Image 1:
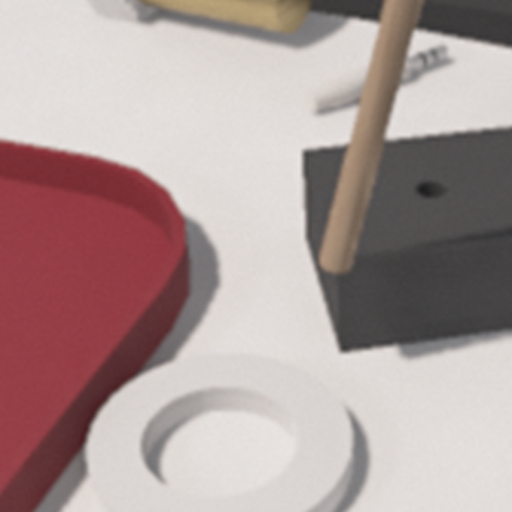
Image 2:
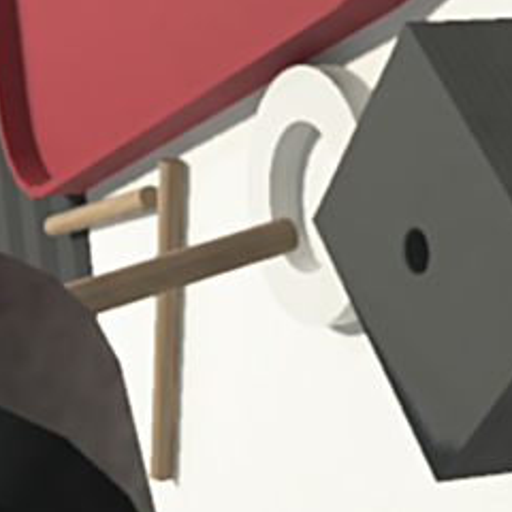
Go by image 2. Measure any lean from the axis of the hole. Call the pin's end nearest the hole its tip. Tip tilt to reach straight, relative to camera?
8° toward the camera.
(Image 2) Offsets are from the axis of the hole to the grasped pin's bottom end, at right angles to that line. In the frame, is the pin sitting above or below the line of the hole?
Above
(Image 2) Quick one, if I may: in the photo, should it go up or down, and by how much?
Down, 3.7 mm
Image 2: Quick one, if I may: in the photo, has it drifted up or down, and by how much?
Up, 3.7 mm
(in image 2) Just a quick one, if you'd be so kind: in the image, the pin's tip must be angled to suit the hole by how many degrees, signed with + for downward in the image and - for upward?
+11°
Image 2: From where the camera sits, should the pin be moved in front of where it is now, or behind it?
in front
